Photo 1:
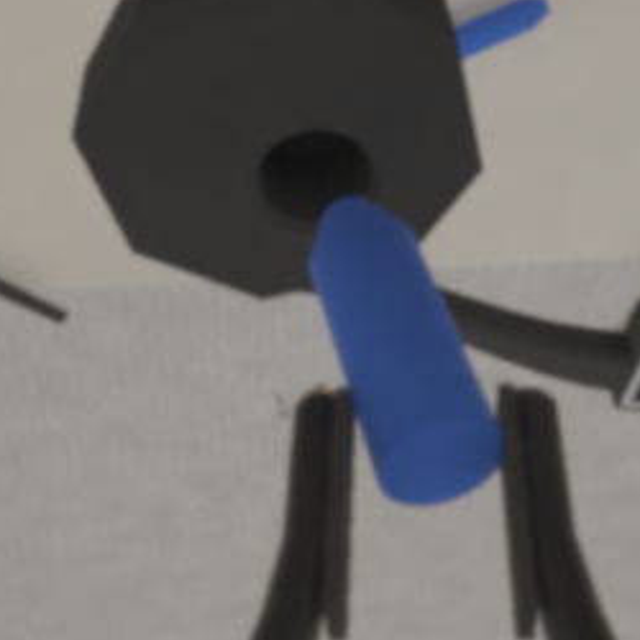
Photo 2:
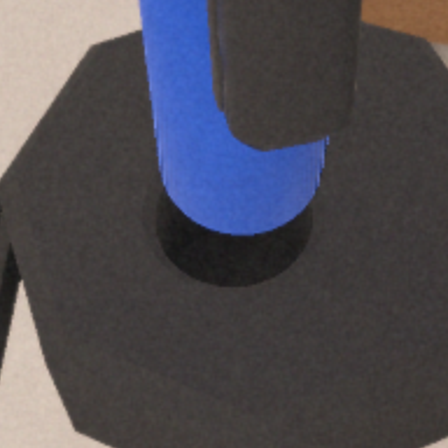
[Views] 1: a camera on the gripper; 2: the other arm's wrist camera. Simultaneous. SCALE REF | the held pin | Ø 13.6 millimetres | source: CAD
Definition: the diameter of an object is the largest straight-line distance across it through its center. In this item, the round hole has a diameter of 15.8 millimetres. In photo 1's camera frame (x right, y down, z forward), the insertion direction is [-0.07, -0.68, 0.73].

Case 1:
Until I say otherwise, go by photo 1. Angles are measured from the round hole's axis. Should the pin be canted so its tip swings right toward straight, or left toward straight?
Right
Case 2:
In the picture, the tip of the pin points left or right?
left
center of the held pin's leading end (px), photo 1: (348, 217)
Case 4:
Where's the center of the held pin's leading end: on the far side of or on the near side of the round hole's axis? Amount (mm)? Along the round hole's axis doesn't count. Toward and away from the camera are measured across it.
near side, 0.1 mm
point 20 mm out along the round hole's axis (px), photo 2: (223, 81)
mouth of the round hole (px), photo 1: (316, 182)
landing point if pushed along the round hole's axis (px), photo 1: (344, 179)
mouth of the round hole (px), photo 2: (233, 209)
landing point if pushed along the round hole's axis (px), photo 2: (242, 241)
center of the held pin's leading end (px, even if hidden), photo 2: (239, 197)
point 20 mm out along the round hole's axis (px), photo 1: (325, 286)
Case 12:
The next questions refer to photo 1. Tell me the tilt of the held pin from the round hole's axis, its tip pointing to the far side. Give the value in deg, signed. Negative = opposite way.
0.8
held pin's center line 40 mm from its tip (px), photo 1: (440, 460)
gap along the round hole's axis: 7.8 mm
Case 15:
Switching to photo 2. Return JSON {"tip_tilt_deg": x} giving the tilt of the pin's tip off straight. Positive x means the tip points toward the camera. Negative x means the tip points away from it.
{"tip_tilt_deg": -9.0}
